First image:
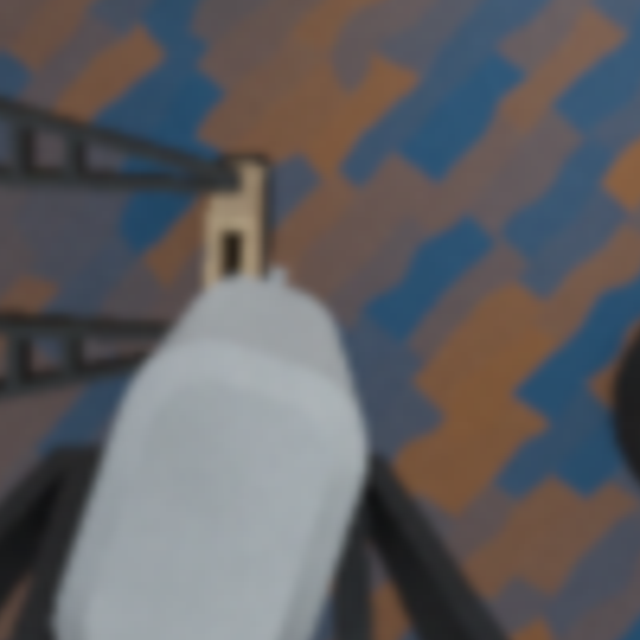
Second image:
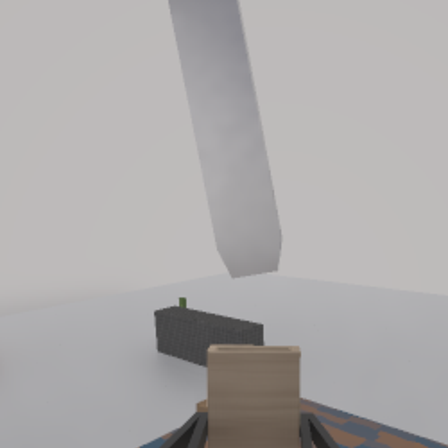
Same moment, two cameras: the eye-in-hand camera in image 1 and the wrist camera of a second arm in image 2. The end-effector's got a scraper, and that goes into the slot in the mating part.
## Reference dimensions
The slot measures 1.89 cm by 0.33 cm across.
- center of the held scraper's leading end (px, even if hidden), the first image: (260, 324)
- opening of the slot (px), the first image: (230, 291)
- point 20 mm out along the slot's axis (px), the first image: (223, 327)
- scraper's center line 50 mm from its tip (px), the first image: (251, 363)
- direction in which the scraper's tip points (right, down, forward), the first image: [-0.03, 0.09, 1.00]
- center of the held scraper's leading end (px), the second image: (255, 274)
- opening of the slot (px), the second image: (254, 348)
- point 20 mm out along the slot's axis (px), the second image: (254, 269)
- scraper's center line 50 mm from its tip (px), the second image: (217, 76)
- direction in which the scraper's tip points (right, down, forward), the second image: [0.18, 0.98, 0.11]
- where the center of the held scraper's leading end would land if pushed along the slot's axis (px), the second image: (254, 344)
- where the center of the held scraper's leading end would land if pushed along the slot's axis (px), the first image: (263, 291)
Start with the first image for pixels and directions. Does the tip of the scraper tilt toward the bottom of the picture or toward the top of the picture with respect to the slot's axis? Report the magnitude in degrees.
down, 11°
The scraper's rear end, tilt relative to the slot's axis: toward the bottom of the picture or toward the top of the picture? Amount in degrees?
up, 11°
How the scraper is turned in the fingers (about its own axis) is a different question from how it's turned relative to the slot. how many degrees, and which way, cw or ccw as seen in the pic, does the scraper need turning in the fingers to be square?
17° ccw
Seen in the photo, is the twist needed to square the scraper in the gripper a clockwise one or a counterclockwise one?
It's a counterclockwise twist.
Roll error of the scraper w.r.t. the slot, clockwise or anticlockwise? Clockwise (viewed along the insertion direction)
clockwise
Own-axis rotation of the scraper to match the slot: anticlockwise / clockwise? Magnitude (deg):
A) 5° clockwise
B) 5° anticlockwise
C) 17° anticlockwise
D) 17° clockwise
C
